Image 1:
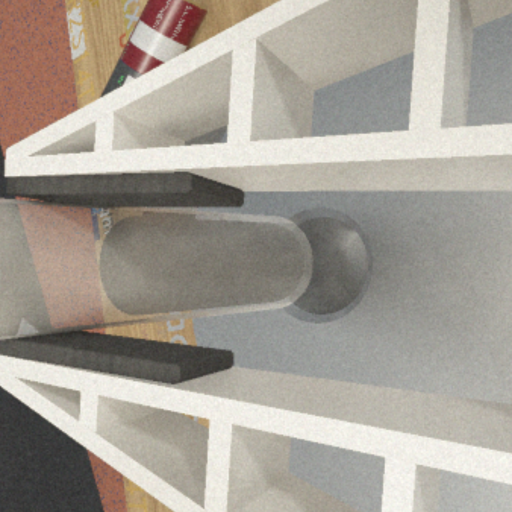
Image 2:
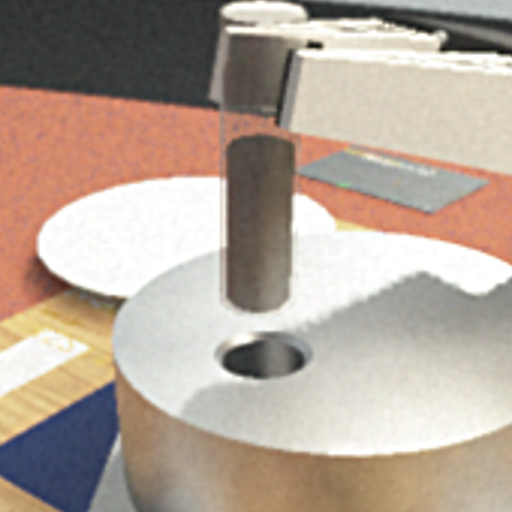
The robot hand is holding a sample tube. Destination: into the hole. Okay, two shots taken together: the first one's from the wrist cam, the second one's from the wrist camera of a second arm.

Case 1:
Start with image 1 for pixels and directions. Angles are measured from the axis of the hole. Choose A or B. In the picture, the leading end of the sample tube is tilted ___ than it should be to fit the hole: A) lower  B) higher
B
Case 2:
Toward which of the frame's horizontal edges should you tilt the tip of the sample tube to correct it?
Toward the bottom edge
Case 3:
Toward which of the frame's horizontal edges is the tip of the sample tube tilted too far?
Toward the top edge
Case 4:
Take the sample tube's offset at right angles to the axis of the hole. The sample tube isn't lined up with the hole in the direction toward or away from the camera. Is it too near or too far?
Too far
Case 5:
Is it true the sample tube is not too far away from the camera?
No
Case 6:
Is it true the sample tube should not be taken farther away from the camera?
Yes
